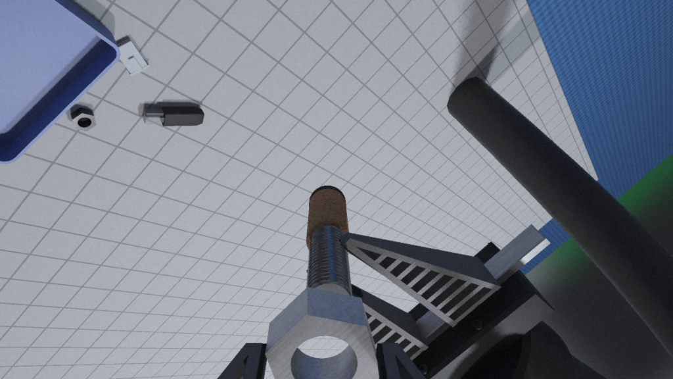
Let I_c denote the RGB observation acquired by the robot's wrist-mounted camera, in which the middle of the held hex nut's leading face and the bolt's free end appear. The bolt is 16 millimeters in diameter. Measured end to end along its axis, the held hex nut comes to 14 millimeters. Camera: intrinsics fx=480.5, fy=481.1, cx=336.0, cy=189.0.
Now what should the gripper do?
Shift the held hex nut 0.0020 m right and 0.0067 m away from the camera. Then slide it straight on.
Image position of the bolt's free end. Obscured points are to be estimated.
[329, 303]
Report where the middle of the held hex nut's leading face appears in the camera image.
[322, 332]
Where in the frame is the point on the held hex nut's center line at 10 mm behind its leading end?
[323, 355]
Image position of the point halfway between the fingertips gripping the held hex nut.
[322, 349]
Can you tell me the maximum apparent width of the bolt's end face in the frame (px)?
44
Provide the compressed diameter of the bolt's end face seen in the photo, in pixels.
38
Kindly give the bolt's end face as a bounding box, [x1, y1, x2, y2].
[307, 283, 350, 322]
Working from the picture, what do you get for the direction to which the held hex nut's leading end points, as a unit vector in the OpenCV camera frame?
[-0.05, -0.30, 0.95]
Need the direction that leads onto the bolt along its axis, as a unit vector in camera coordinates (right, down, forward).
[-0.02, -0.31, 0.95]
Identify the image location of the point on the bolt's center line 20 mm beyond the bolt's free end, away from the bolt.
[329, 340]
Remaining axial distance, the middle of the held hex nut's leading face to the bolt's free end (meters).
0.0257 m
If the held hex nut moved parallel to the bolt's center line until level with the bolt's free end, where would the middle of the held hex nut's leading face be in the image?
[323, 285]
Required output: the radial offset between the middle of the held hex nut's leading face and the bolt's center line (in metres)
0.0070
